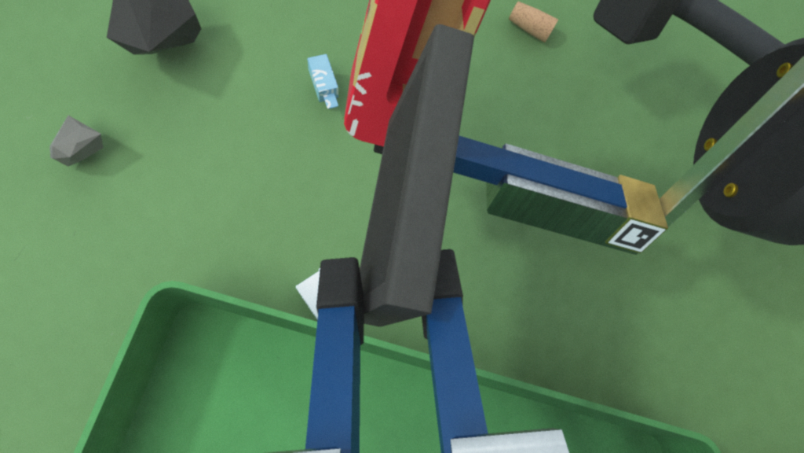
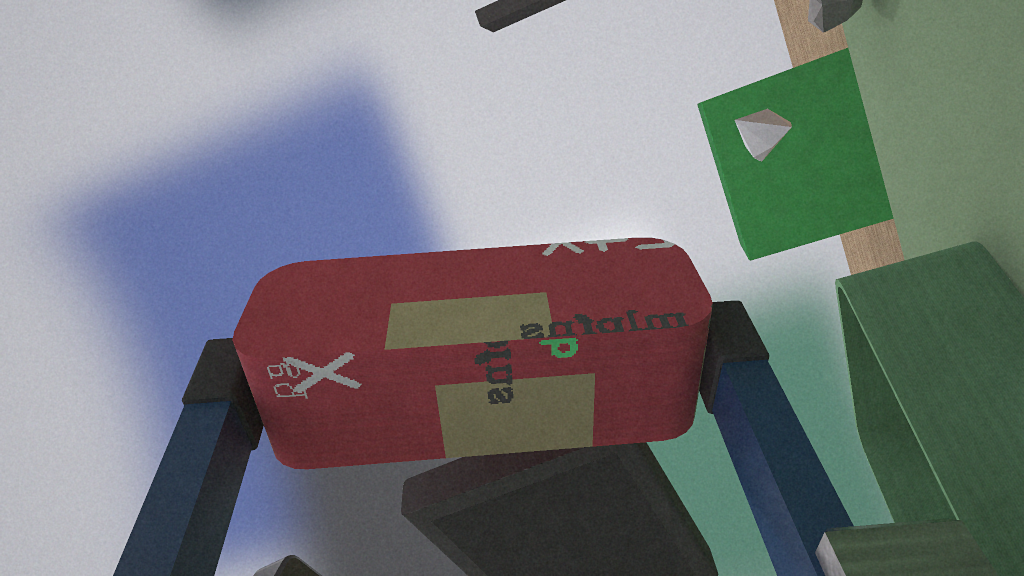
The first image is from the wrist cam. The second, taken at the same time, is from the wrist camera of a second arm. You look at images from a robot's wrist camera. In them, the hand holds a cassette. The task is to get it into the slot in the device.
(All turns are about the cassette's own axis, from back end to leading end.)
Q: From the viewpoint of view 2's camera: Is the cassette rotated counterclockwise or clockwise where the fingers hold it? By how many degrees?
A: 15° counterclockwise
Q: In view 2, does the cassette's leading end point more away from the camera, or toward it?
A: Toward
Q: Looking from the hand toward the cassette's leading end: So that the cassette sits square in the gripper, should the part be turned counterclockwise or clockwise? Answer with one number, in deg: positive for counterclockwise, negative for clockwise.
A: +15
